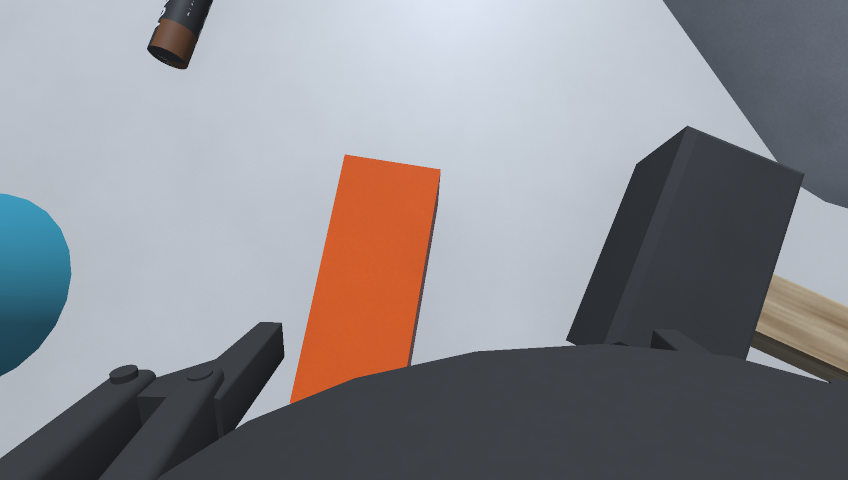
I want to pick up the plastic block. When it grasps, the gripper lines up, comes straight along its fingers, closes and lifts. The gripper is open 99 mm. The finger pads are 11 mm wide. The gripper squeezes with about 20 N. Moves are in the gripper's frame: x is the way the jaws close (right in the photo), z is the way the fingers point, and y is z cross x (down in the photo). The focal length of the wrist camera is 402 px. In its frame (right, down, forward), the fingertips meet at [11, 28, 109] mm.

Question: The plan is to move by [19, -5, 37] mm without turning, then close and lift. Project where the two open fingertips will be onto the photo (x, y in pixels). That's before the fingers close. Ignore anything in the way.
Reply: [370, 278] and [649, 282]

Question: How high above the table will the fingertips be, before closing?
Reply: 24 mm

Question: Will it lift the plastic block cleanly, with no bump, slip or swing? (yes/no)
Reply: no

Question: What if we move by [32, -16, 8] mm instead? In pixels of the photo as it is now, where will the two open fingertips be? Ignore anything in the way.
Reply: [401, 275] and [757, 281]

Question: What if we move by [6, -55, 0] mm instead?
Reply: [292, 132] and [710, 136]
